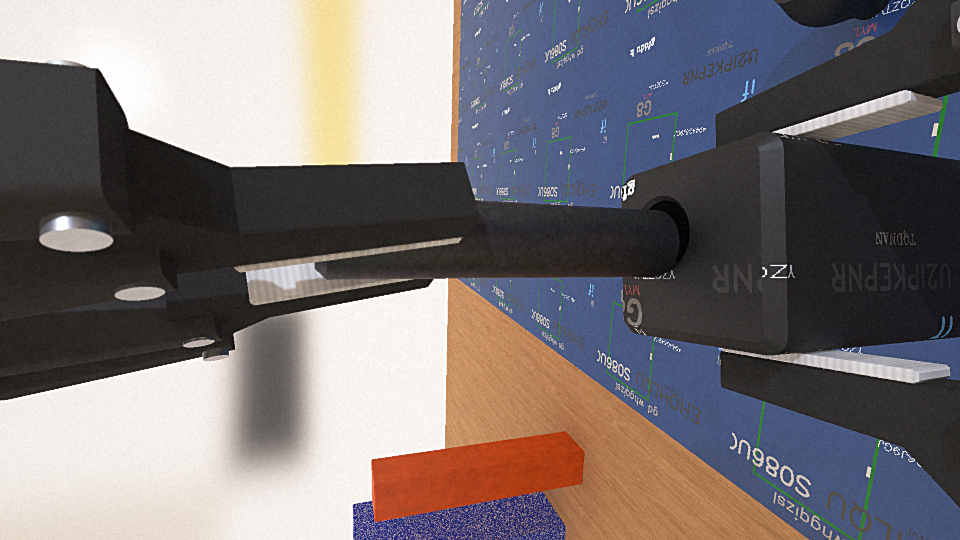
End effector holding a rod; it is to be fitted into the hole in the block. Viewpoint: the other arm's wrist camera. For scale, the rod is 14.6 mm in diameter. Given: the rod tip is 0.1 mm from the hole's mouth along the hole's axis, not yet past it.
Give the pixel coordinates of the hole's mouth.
[659, 235]
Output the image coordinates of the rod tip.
[660, 243]
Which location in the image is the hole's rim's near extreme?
[686, 235]
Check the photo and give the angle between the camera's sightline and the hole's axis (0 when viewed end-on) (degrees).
48 degrees
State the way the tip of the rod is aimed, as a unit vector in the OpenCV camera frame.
[0.94, 0.00, 0.35]
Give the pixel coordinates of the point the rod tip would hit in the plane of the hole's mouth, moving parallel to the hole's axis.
[660, 243]
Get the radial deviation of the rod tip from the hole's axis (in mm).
2.1 mm
